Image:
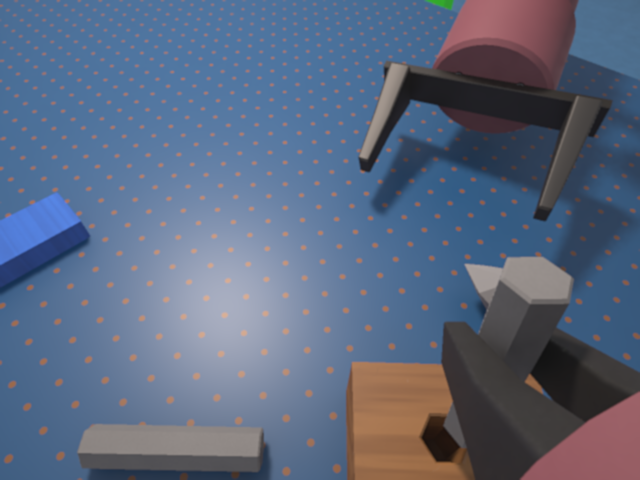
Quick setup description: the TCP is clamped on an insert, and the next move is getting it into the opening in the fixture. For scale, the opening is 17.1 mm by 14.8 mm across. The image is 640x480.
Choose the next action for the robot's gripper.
Swing the insert's rear end 11° down in the image, pivoting on its tip. Move the insert 4.4 mm left and 1.0 mm down in the image. Then guide it straight in.
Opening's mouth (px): x=446, y=438
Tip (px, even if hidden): x=468, y=426
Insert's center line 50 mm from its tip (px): x=512, y=331
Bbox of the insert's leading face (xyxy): [446, 408, 489, 446]
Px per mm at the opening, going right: 2.9
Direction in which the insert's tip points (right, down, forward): [0.01, 0.76, 0.65]
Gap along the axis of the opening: 11.3 mm
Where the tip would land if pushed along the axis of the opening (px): x=458, y=435
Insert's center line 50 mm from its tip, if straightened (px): x=532, y=368
